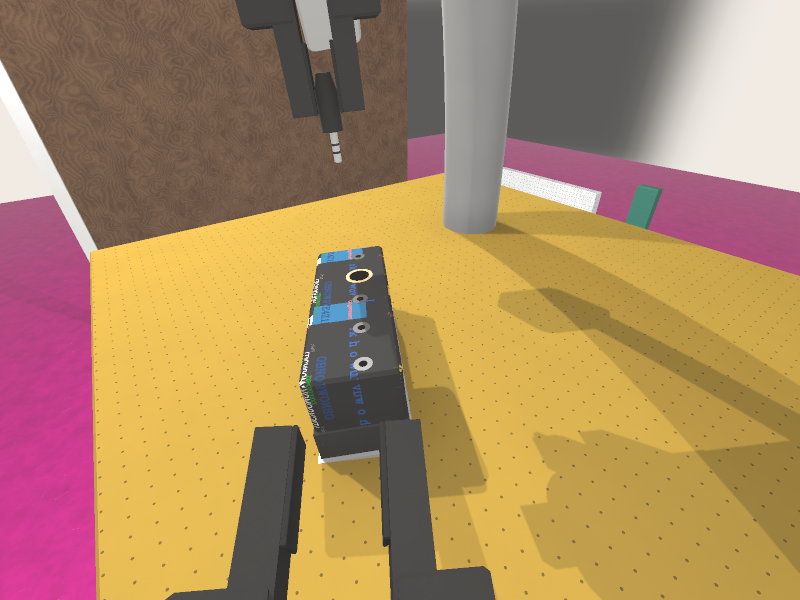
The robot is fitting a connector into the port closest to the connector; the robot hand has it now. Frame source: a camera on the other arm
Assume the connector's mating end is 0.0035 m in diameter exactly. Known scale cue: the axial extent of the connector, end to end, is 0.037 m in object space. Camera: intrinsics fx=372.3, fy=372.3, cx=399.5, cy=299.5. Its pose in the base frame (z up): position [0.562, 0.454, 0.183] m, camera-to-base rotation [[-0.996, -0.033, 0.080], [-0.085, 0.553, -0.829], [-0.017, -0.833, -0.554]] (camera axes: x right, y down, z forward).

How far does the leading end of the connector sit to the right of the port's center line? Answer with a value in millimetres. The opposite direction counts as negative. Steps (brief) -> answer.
Tip at [338, 162], port at [360, 298]
Gap along the axis ≈ 80.3 mm
Pushed straight in, it lands at [362, 300]
Its miss has a component of 2.4 px right
Scale that way ≈ 1.67 px/mm
Offset = 2.4 / 1.67 = 1.4 mm
Answer: 1.4

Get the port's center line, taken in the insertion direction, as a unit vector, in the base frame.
[-0.07, -0.01, -1.00]

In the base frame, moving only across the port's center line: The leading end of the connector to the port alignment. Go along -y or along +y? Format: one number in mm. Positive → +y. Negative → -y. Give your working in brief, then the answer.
Move right ≈ -1.4 mm, along [-0.96, -0.26, 0.07]
Move to the far side ≈ 2.1 mm, along [0.26, -0.96, -0.01]
y: -1.4 × -0.26 + 2.1 × -0.96 = -1.7 mm
Answer: -1.7

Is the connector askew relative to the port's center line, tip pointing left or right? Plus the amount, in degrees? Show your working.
Tip at [338, 162]
30 mm back along its center line: [325, 91]
If it were straight, that would be at [325, 91]
The difference has a component of 0.0 px left
At about 2.32 px/mm, that's 0.0 / 2.32 = 0.0 mm
Its back end leans asin(0.0 / 30) = 0° that way
Answer: 0°

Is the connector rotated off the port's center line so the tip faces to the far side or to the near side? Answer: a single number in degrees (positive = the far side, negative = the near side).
0

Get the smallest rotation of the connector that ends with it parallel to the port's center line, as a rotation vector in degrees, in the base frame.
[0, 0, 0]

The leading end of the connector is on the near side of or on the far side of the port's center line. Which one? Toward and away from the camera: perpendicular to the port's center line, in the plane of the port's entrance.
Near side

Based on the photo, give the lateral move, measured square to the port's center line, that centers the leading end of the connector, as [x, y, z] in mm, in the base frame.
[1.9, -1.7, -0.1]

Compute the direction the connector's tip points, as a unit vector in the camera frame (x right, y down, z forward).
[0.09, 0.82, 0.56]

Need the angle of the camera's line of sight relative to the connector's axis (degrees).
77°
